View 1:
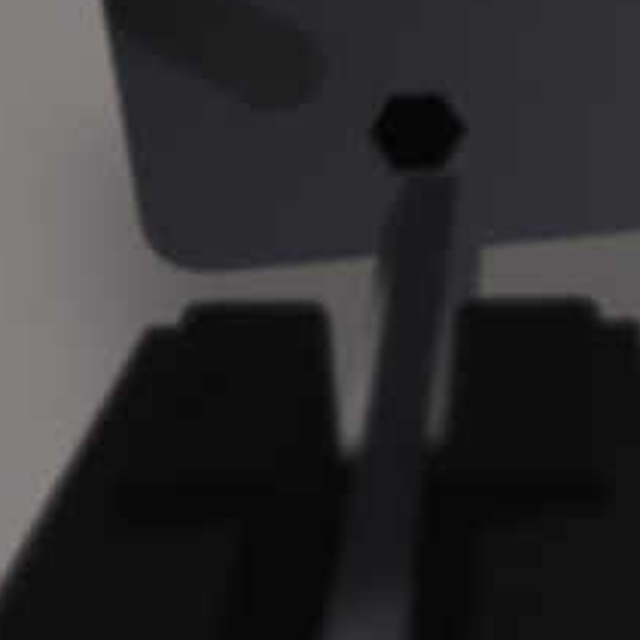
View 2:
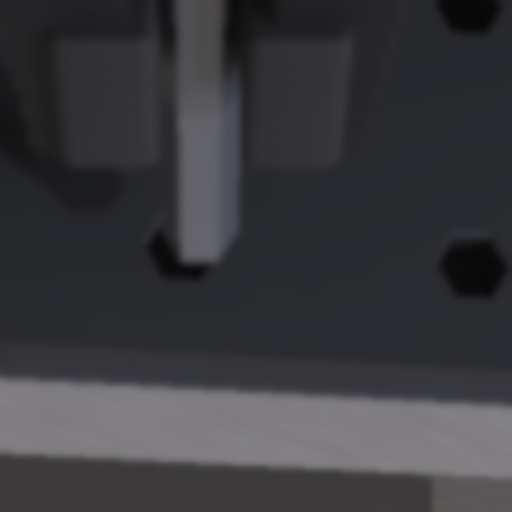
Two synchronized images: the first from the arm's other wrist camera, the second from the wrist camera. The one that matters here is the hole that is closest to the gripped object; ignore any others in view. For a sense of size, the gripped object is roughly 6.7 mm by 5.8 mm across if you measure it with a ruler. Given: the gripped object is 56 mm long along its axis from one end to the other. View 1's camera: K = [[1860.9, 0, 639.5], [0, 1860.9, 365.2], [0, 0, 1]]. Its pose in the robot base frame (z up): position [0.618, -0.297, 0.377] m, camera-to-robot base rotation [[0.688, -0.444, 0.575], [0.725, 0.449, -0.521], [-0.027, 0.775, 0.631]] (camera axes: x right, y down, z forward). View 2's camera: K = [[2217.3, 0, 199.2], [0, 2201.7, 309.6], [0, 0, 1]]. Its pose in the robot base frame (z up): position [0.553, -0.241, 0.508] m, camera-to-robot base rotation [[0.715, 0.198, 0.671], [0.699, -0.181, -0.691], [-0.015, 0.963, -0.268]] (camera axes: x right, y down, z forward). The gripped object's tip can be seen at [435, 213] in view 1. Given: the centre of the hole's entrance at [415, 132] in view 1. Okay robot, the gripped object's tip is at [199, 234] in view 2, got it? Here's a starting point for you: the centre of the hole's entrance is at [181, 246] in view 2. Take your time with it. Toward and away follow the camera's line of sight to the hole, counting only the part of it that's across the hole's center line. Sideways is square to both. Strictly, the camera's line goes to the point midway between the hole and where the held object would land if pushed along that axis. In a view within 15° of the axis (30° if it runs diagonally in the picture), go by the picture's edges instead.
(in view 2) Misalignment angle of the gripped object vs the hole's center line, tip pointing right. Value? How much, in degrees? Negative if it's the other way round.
13
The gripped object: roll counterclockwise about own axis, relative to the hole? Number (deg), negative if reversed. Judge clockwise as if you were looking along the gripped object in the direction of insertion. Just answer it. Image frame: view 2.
0
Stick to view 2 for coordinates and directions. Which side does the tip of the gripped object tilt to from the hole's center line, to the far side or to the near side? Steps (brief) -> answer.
Tip at [199, 234]
30 mm back along its center line: [199, 54]
If it were straight, that would be at [264, 120]
The difference has a component of 30.4 px to the far side
At about 11.85 px/mm, that's 30.4 / 11.85 = 2.6 mm
Its back end leans asin(2.6 / 30) = 5° that way, so its tip points to the near side
Answer: near side
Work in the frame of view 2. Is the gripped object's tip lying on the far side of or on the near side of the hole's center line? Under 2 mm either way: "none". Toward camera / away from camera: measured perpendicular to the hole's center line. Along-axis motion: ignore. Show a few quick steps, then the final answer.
View 2: tip at [199, 234], hole at [181, 246]
View 1: tip at [435, 213], hole at [415, 132]
Let g be the gap along the axis, d the offset away from view 2's camera, and s the offset to the right in view 2
s ≈ 0.9 mm
In view 2 it looks 1.7 mm out along the axis: 0.33 g + 0.94 d - 0.01 s = 1.7
In view 1 it looks 5.5 mm out along the axis: 0.53 g - 0.7 d + 0.48 s = 5.5
Solving: g = 8.2 mm, d = -1.1 mm
Answer: none
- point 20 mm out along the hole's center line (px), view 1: [452, 303]
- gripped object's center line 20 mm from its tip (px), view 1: [415, 355]
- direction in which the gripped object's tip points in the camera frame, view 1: [-0.04, -0.48, 0.88]
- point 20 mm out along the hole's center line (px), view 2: [218, 178]
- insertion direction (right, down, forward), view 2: [-0.17, 0.26, 0.95]
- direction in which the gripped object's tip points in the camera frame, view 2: [0.00, 0.44, 0.90]
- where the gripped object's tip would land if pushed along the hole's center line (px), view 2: [185, 259]
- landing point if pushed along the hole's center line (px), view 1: [421, 148]
